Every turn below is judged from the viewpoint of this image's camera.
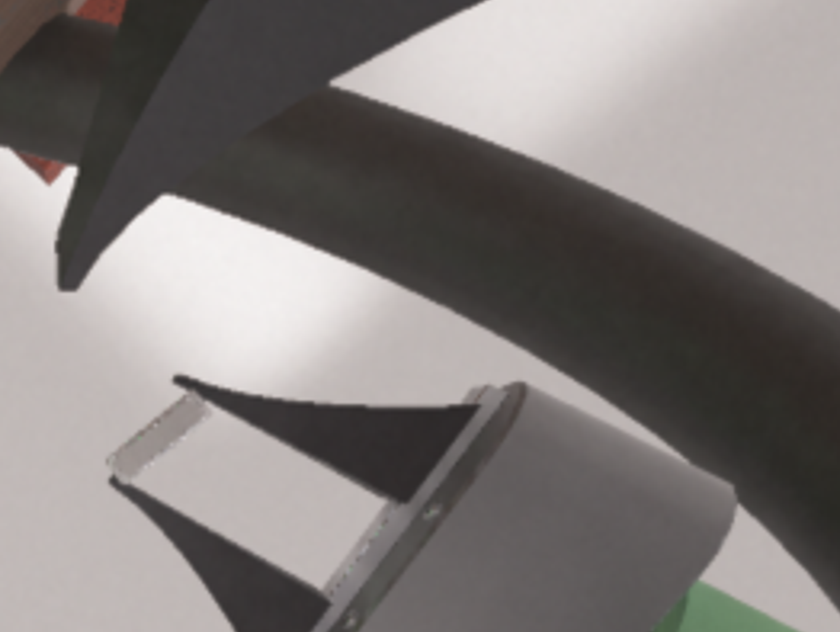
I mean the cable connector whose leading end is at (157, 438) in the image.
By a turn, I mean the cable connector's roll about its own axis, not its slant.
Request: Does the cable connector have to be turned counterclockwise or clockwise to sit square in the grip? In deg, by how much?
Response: 19 degrees counterclockwise

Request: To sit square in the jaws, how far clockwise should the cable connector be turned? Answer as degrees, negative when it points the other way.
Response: -19
